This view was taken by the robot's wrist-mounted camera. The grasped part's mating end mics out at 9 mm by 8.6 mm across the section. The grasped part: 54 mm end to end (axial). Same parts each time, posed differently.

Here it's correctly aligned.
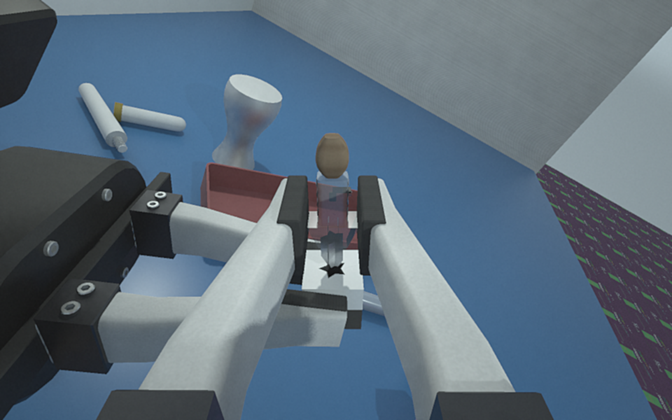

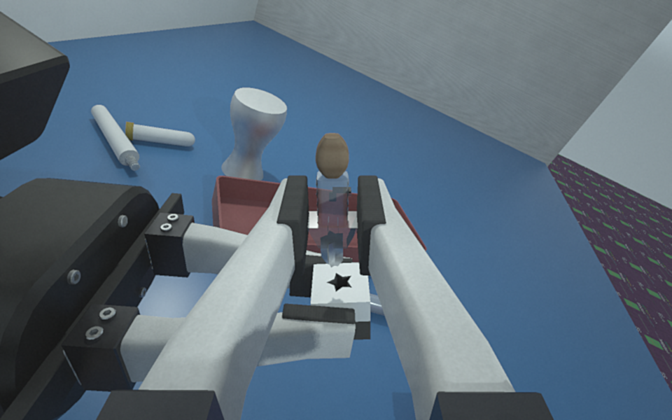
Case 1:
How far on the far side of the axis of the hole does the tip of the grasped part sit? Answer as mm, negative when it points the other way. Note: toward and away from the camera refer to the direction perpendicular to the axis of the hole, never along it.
-0.4

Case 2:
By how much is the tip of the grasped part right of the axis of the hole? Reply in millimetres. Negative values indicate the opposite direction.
-2.4

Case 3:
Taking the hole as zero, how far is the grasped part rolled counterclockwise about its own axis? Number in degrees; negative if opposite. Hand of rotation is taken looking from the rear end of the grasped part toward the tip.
0

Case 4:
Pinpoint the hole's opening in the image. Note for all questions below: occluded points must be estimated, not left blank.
(340, 281)

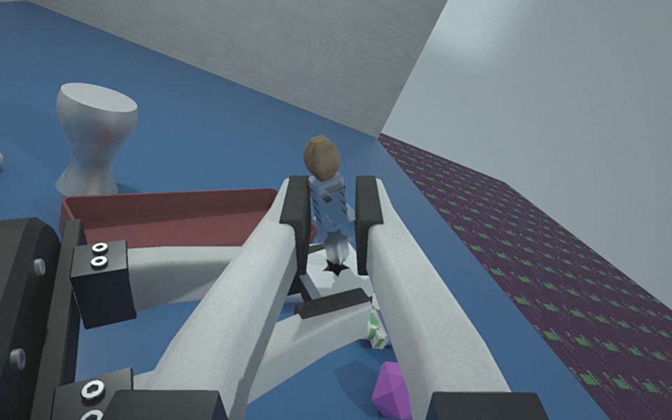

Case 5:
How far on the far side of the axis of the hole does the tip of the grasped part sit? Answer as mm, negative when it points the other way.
+1.0

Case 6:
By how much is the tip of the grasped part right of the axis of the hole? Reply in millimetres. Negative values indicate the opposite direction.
+1.3

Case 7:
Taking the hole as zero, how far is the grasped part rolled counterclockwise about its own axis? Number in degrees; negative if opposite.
+1

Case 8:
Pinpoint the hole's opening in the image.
(335, 266)

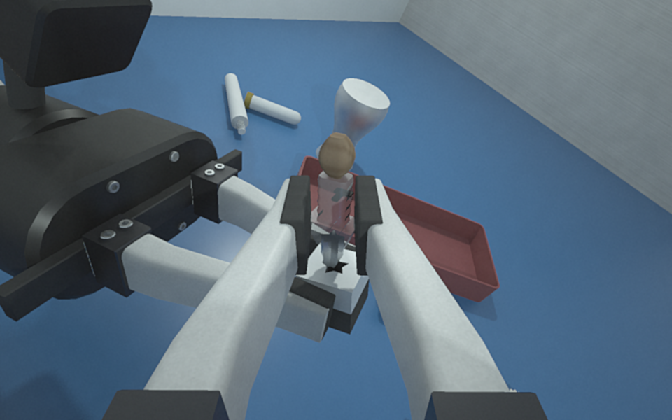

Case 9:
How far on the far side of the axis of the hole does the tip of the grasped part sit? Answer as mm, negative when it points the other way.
-0.5

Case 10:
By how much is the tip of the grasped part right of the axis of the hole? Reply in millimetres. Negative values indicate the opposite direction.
-1.6

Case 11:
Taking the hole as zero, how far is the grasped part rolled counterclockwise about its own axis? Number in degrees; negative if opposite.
-3

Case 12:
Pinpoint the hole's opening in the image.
(334, 265)

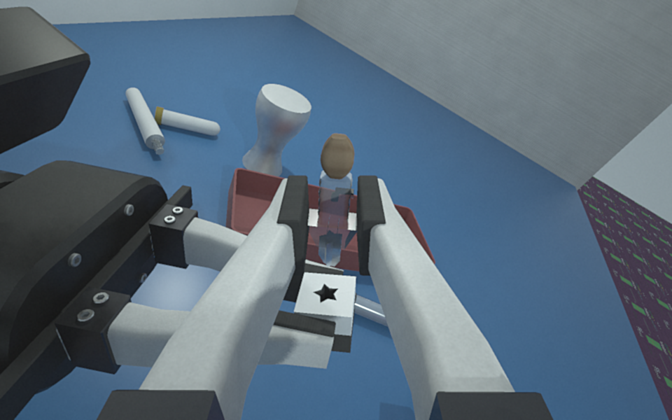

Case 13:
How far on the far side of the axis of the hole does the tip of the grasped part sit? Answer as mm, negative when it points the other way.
+0.4

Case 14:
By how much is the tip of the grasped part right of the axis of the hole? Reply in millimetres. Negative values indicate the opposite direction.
+1.6

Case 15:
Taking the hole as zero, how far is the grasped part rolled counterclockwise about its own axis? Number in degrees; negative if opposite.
+2

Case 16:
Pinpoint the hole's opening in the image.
(326, 293)

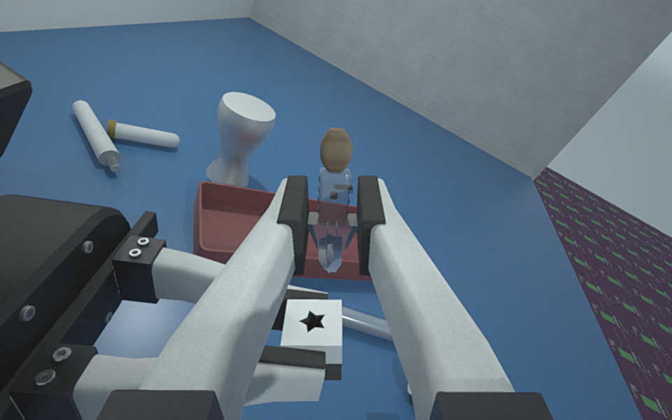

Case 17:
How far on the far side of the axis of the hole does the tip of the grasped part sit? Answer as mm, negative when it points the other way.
+6.3

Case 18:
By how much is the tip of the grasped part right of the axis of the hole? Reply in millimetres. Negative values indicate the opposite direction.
+7.5

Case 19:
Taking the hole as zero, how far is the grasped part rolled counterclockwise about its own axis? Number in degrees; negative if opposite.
0

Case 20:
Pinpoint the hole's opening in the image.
(313, 321)

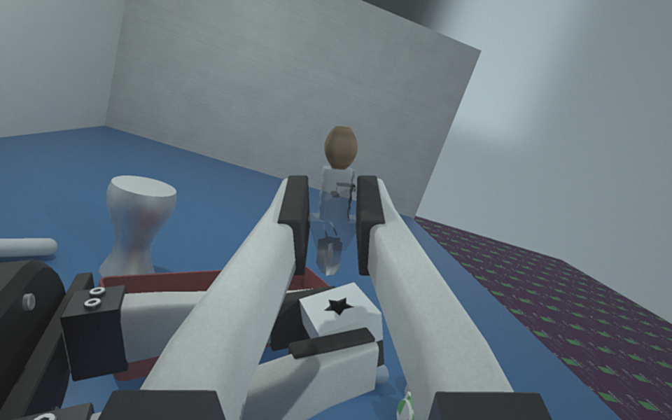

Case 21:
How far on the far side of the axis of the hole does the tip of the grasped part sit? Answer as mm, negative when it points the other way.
+7.1

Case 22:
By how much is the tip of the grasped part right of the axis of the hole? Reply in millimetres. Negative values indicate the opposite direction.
-2.6

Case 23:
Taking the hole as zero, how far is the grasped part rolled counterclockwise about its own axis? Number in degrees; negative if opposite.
-14

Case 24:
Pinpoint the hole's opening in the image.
(338, 305)

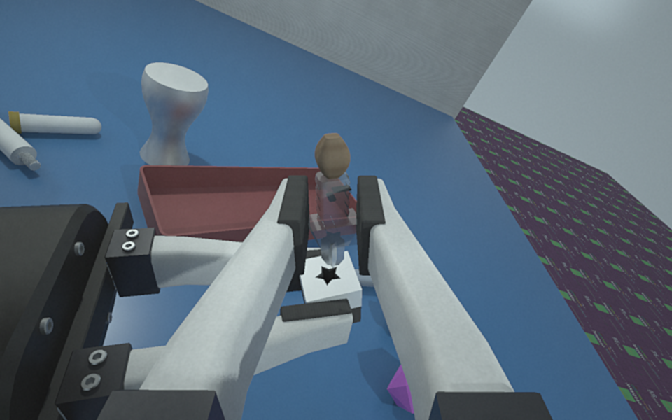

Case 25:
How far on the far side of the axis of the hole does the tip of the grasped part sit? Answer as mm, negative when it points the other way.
-4.5

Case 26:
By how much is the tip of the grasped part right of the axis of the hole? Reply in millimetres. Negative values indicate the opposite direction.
+2.2

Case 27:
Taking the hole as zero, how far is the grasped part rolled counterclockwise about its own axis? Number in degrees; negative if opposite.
+1

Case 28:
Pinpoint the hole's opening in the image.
(328, 274)
